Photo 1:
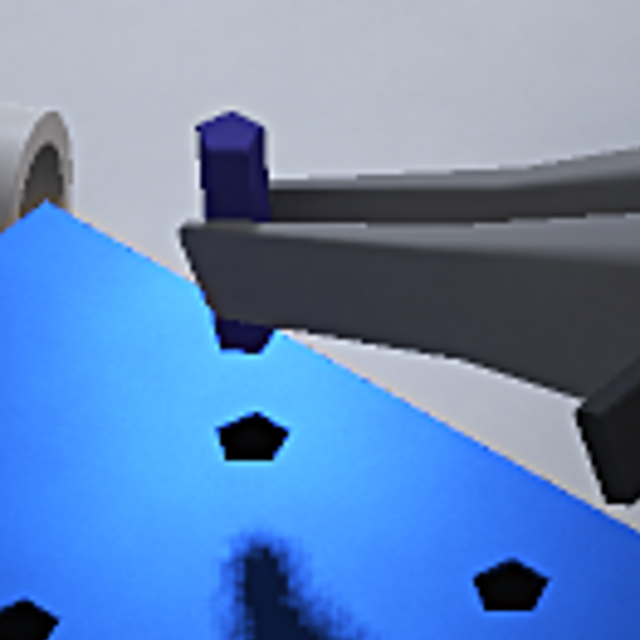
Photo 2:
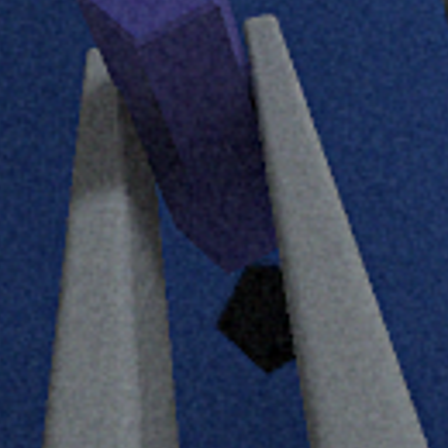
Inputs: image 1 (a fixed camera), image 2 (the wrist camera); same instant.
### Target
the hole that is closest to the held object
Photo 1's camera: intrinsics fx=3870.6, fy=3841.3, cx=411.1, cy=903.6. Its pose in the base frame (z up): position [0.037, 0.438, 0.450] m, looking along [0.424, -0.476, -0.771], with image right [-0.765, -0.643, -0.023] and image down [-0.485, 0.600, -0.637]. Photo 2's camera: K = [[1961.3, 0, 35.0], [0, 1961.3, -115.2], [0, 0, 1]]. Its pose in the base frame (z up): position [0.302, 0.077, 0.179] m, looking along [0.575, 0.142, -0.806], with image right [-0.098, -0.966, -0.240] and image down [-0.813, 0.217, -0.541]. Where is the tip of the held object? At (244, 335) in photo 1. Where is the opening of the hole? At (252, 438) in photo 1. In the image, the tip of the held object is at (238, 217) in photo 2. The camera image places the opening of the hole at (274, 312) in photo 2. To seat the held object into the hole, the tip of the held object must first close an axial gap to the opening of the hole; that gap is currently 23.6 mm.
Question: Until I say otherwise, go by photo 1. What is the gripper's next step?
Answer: It's lined up and straight, so push it straight in.
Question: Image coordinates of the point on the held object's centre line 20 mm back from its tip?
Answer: (237, 243)
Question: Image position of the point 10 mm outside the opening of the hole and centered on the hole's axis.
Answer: (248, 395)
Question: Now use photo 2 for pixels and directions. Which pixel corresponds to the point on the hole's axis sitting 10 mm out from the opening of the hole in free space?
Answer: (260, 274)
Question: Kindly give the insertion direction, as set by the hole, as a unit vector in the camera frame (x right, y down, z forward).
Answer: [0.24, 0.54, 0.81]
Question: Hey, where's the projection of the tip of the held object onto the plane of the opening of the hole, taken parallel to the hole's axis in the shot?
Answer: (275, 312)
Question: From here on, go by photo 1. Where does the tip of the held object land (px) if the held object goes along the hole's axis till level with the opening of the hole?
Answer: (252, 438)
